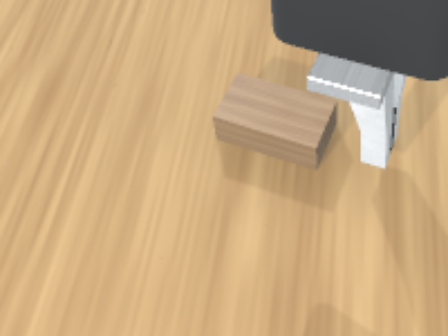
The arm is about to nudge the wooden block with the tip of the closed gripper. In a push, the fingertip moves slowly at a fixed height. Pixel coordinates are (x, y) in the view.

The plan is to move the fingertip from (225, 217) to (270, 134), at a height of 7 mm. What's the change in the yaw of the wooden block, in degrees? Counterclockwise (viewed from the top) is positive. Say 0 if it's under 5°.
0
